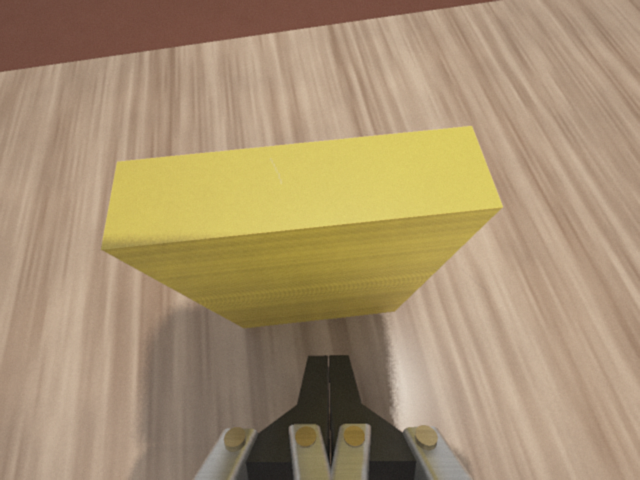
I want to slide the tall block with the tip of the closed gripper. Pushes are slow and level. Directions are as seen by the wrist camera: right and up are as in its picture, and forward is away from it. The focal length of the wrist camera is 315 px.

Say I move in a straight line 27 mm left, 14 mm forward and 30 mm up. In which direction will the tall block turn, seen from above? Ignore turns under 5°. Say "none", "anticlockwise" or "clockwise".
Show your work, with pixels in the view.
The push goes from (328, 384) to (252, 282).
In the view, it goes mostly up.
The center of mass is at (312, 267). Projected to the push's height, it's at (316, 291).
The push's line passes left of the center of mass.
Pushing up, left of the center of mass, turns it clockwise.
Answer: clockwise
